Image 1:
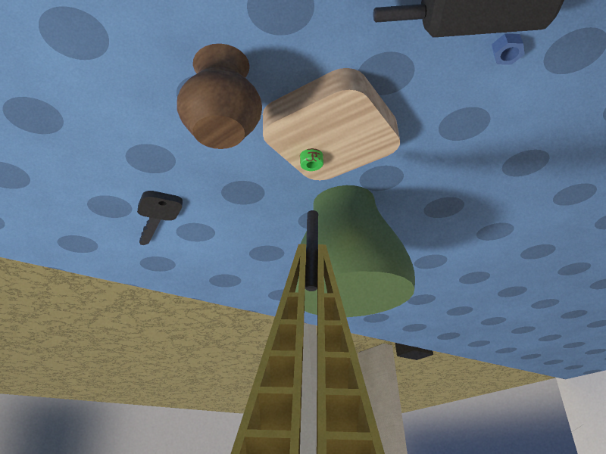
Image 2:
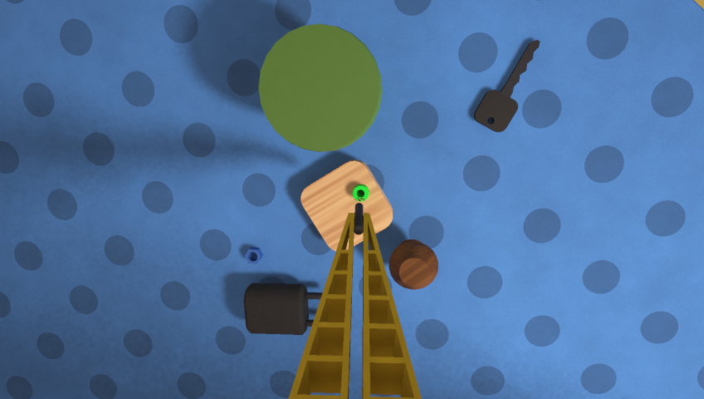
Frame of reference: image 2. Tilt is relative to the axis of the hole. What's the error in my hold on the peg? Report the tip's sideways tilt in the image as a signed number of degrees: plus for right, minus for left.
-4°
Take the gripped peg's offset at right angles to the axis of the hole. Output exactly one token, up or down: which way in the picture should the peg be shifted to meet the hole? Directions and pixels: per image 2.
up
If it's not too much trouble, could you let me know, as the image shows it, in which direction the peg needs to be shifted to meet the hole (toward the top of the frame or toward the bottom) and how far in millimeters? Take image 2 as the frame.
Toward the top of the frame, 2.4 mm
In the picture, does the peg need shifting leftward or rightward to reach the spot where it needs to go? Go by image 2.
It needs shifting leftward.
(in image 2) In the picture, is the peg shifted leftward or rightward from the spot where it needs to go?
It's shifted rightward.
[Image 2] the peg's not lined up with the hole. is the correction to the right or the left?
to the left
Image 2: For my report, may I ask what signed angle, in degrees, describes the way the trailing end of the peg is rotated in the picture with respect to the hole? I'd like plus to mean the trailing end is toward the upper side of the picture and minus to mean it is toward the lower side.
-7°
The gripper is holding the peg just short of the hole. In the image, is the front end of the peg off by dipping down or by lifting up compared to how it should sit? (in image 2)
up
